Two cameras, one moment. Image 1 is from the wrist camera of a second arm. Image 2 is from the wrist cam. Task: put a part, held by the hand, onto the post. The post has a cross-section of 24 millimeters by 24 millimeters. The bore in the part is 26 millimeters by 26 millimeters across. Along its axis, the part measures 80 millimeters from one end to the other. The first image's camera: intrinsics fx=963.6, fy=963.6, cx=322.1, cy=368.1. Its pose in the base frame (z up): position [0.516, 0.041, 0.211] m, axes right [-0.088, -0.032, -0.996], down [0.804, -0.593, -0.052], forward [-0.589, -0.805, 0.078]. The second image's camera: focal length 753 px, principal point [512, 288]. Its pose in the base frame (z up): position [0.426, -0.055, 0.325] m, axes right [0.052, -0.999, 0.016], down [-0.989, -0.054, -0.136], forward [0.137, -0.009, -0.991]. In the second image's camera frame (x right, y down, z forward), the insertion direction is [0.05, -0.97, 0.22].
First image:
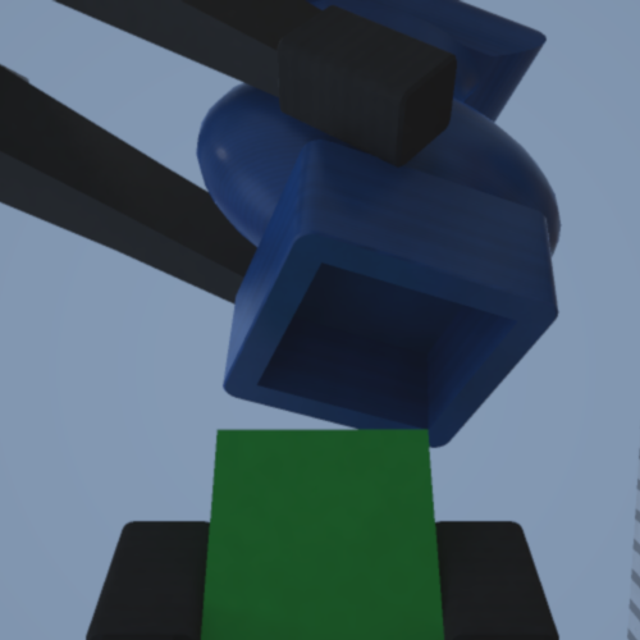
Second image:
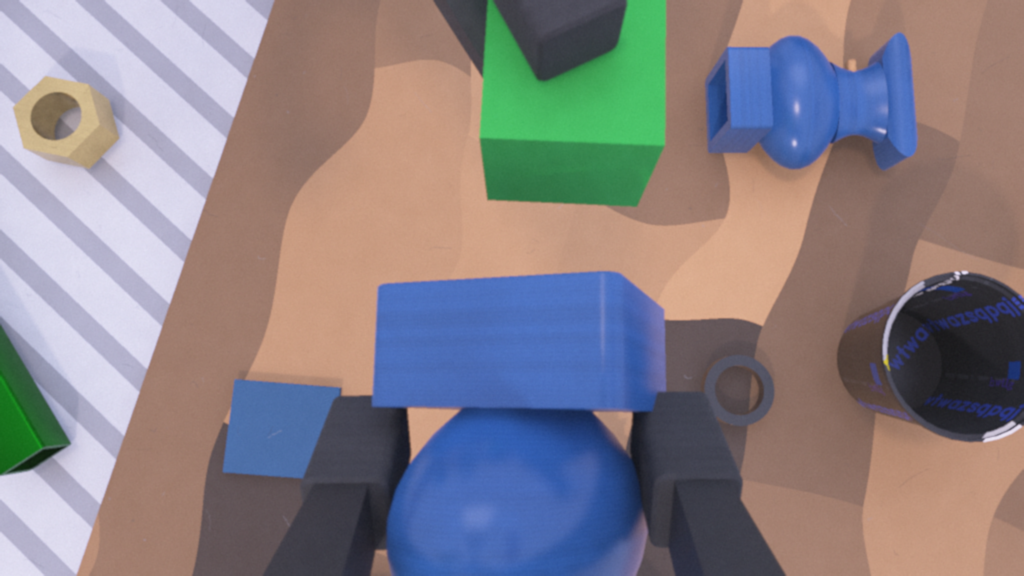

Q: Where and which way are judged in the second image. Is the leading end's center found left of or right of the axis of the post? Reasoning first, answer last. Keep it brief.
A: Leading end at [531, 297], post at [566, 175]
Gap along the axis ≈ 16.6 mm
Pushed straight on, it lands at [536, 192]
Its miss has a component of 29.3 px left
Scale that way ≈ 6.68 px/mm
Offset = 29.3 / 6.68 = 4.4 mm
=> Left

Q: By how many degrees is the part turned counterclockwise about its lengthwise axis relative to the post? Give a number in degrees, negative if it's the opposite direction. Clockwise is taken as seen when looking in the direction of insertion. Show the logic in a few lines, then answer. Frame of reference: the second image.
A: Across its leading end, its midline runs from [428, 302] to [646, 292]
Matched to the post, that would run from [416, 296] to [647, 299]
So it's rolled about 20° counterclockwise
=> 20

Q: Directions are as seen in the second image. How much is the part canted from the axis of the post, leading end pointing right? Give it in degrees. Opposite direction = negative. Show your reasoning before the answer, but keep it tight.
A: Leading end at [531, 297]
30 mm back along its center line: [529, 504]
If it were straight, that would be at [521, 505]
The difference has a component of 7.0 px right
At about 7.05 px/mm, that's 7.0 / 7.05 = 1.0 mm
Its back end leans asin(1.0 / 30) = 2° that way, so its leading end points left
=> -2

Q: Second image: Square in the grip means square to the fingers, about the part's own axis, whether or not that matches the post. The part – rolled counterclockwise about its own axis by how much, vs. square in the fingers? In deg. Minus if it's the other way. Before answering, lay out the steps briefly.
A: Across its leading end, its midline runs from [428, 302] to [646, 292]
Square in the fingers, that would run from [416, 296] to [647, 299]
So it's rolled about 20° counterclockwise
=> 20

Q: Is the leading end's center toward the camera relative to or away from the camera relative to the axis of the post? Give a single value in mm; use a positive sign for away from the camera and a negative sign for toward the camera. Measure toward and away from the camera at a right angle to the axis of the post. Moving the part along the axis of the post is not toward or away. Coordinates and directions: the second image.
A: 7.5

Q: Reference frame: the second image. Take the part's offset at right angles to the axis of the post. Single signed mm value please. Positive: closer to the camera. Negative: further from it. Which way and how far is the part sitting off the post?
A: -7.5

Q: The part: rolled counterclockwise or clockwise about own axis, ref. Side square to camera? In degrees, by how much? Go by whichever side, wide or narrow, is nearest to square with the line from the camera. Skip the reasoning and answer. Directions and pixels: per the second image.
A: Counterclockwise, 20 degrees

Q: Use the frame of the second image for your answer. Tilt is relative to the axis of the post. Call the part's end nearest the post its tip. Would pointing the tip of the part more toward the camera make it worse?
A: Yes

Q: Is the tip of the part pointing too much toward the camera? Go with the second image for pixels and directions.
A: Yes
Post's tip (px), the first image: [322, 482]
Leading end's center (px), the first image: [380, 354]
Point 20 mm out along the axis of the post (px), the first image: [322, 353]
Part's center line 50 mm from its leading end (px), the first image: [385, 117]
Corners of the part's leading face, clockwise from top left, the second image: [370, 283], [618, 269], [667, 309], [472, 316]
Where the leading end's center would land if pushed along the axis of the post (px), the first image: [385, 464]

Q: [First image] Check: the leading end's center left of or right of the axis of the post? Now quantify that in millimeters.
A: Right, 7.7 mm

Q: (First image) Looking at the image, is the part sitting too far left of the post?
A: No
